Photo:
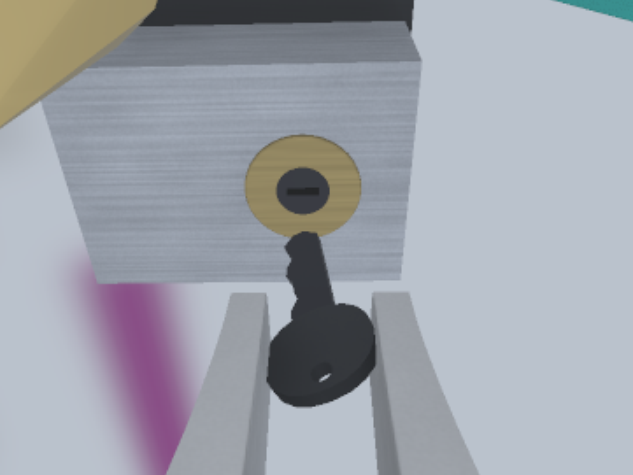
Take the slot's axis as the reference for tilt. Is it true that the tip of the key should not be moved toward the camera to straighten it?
No

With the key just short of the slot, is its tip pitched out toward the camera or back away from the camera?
Back away from the camera

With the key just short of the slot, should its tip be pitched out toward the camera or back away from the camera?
Out toward the camera

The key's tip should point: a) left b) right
b

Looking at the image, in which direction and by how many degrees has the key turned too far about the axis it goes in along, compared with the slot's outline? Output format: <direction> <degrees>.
counterclockwise 23

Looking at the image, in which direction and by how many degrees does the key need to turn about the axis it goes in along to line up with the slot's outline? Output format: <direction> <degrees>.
clockwise 23

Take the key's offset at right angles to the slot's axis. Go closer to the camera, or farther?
Farther.

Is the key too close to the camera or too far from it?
Too close

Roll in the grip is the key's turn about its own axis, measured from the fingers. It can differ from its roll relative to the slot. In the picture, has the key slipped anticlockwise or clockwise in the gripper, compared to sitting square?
anticlockwise

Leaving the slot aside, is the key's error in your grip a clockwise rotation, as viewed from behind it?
No

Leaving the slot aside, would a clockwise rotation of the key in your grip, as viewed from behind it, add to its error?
No
